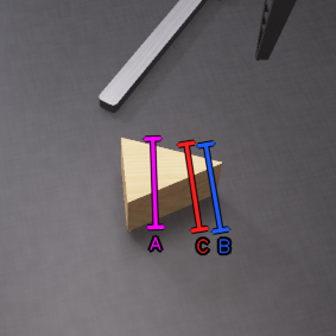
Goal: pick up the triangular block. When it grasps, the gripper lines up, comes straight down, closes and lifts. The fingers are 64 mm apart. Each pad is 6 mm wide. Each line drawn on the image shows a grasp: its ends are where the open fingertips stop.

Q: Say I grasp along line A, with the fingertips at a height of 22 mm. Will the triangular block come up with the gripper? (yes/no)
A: yes
